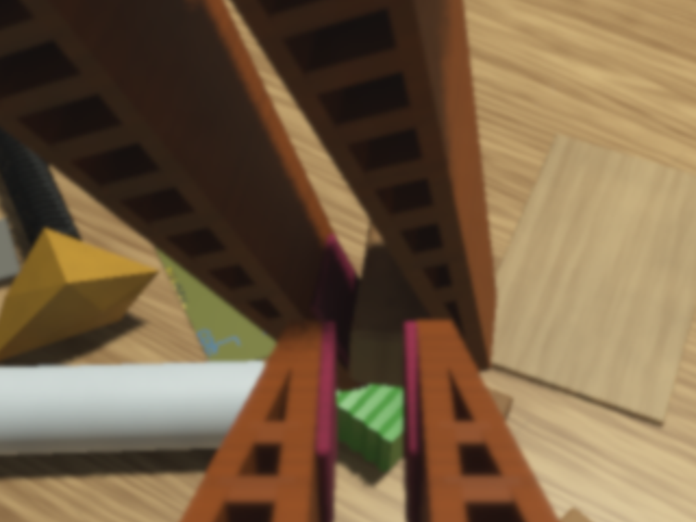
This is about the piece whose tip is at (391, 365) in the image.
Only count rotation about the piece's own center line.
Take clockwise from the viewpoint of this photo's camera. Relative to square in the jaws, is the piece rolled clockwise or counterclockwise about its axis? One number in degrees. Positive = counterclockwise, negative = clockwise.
-26
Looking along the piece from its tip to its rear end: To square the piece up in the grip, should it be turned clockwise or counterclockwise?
counterclockwise
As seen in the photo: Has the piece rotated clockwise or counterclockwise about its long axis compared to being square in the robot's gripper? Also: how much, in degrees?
clockwise, 26°
